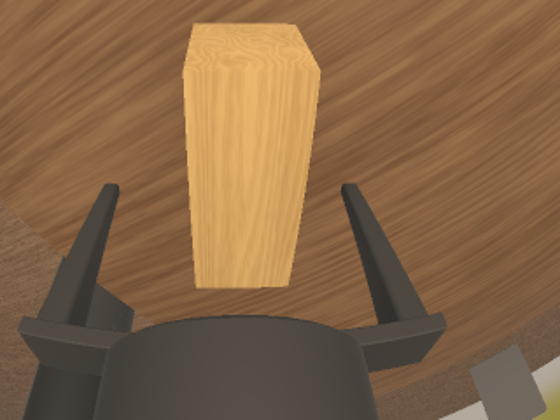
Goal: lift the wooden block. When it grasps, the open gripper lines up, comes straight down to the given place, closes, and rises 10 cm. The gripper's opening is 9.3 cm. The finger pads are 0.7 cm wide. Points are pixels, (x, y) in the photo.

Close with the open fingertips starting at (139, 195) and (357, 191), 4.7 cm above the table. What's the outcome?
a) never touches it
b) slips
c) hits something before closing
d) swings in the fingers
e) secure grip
e
